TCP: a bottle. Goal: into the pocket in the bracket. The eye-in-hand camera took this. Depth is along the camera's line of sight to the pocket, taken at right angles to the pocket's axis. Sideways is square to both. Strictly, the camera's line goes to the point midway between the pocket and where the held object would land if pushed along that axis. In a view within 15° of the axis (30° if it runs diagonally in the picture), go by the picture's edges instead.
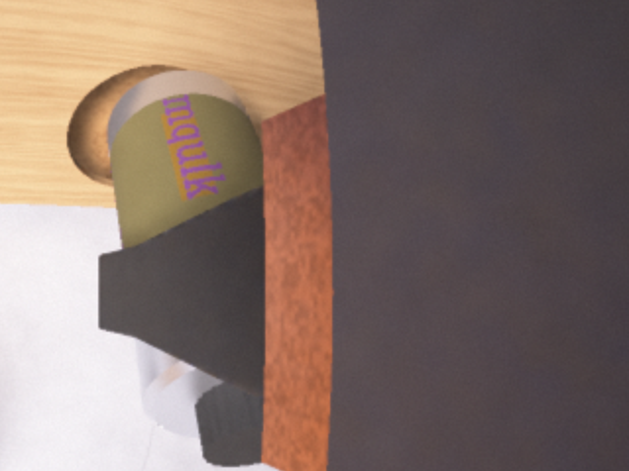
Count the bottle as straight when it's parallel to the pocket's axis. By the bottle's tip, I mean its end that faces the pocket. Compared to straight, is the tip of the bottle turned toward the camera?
No
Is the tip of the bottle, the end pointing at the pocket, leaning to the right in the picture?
Yes
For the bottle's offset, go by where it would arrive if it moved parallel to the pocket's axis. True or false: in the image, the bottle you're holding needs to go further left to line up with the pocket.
True
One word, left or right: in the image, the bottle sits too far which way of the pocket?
right
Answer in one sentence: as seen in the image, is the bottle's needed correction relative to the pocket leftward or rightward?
Its needed correction is leftward.
